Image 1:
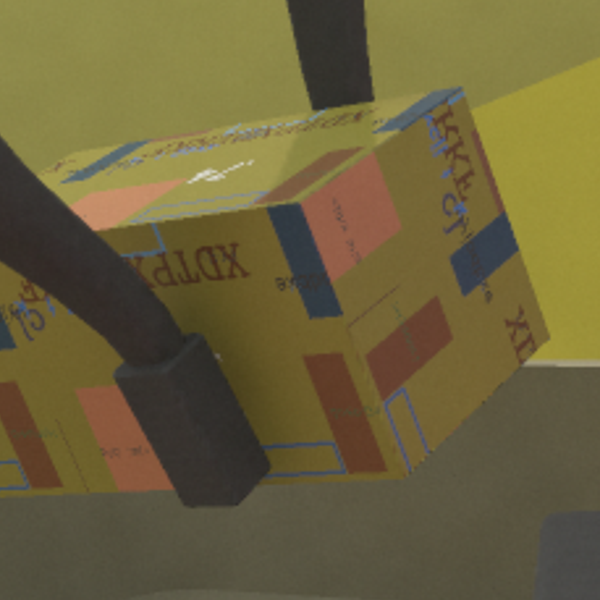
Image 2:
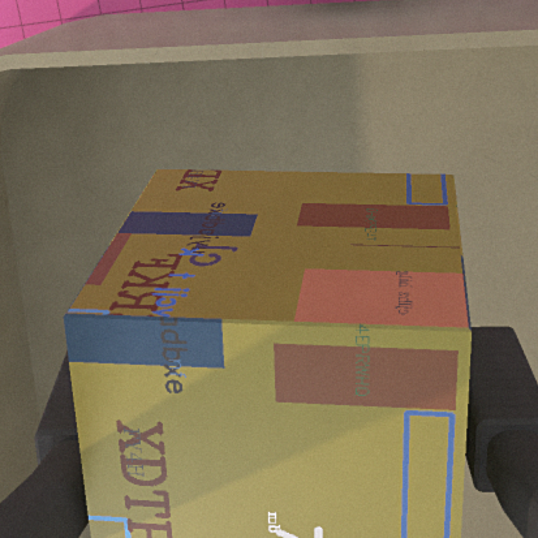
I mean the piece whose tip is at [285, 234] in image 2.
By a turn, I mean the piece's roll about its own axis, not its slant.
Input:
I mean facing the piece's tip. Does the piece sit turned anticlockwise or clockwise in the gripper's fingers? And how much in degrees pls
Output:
Clockwise, 7 deg

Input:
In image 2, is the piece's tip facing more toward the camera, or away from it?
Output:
Toward

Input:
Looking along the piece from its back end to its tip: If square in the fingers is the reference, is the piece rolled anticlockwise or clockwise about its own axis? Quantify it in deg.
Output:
Anticlockwise, 7 deg

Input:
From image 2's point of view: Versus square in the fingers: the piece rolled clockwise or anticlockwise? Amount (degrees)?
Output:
Clockwise, 7 deg
